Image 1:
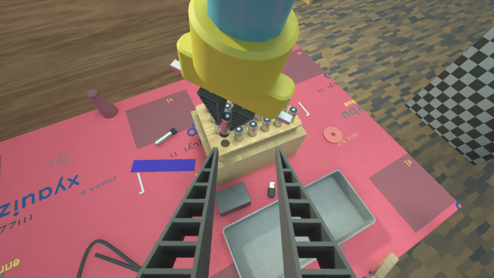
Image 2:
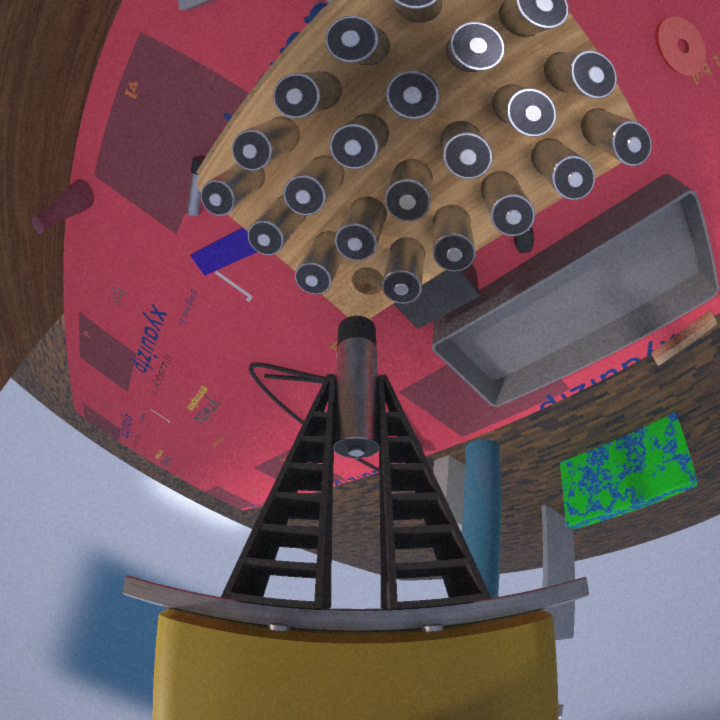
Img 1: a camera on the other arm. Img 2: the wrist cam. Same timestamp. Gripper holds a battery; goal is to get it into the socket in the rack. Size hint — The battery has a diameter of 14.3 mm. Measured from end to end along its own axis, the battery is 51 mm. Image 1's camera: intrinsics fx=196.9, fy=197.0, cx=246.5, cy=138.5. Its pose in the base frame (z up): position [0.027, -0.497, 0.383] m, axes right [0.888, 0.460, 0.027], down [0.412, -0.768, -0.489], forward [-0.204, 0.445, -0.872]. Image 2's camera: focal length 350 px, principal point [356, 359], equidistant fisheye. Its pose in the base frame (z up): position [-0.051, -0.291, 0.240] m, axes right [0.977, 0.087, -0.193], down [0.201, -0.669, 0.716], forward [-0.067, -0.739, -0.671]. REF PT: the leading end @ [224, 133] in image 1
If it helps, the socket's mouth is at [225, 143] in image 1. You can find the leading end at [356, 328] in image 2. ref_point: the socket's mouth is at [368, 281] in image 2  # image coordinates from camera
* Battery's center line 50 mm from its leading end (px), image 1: [227, 116]
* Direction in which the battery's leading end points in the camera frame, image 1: [-0.18, 0.37, 0.91]
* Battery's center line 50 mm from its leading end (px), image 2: [356, 449]
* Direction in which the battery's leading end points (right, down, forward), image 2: [0.00, -0.76, 0.65]
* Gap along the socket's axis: 31.6 mm
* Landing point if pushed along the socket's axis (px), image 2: [370, 282]
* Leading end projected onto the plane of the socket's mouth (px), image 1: [225, 143]
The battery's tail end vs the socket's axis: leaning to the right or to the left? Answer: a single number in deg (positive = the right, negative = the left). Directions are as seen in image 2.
11
